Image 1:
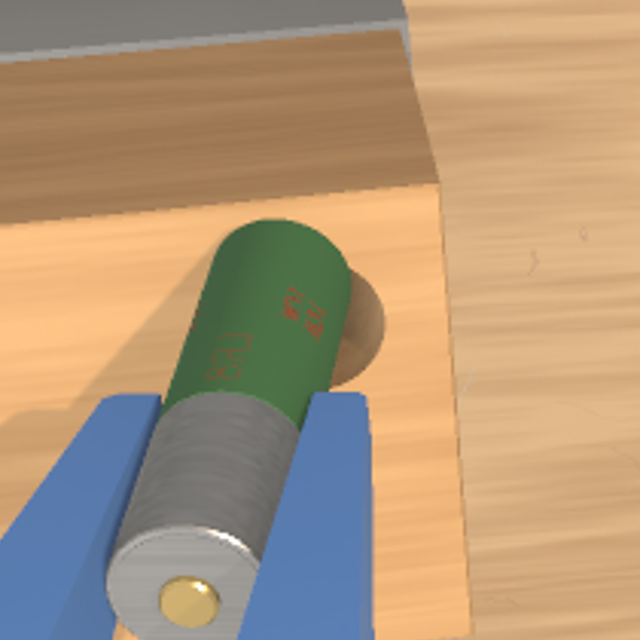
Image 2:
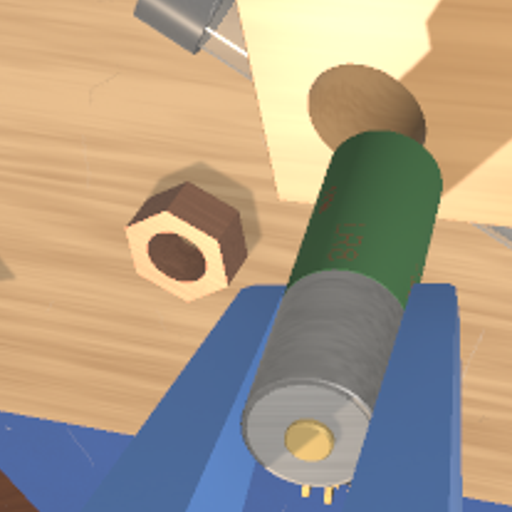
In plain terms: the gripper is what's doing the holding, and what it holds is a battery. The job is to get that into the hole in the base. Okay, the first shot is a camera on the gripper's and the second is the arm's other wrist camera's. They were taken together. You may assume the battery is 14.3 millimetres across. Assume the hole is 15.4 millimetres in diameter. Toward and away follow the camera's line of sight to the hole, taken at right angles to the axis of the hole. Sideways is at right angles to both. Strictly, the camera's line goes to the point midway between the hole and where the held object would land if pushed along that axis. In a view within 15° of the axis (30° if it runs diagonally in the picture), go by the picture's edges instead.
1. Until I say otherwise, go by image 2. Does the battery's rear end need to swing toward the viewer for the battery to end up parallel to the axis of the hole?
no
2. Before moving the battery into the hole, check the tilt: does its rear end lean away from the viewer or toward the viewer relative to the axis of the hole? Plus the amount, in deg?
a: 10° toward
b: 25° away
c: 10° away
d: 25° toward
a
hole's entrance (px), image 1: (311, 326)
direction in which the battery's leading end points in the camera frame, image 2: [0.03, -0.59, 0.80]
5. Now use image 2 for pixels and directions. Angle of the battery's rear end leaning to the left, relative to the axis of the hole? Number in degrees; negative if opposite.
-7
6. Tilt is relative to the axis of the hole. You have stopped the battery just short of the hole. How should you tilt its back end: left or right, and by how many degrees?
Left, 7°
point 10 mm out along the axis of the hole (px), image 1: (317, 372)
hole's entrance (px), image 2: (366, 118)
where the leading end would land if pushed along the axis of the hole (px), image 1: (281, 267)
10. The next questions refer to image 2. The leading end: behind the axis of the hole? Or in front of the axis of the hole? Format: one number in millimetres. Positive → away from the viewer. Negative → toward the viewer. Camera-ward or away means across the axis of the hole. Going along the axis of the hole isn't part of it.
5
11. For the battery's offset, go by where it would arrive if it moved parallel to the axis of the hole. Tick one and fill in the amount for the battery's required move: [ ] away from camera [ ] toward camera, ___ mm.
Toward camera, 5 mm
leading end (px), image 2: (385, 179)
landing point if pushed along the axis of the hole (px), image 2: (392, 167)
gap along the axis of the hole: 3 mm
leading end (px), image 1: (282, 278)
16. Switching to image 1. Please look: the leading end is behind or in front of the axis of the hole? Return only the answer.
in front
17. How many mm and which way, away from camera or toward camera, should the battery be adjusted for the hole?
7 mm away from the camera.
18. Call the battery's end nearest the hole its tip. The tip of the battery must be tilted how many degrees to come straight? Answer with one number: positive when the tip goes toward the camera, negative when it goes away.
-5°
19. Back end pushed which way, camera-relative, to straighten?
Toward the camera.
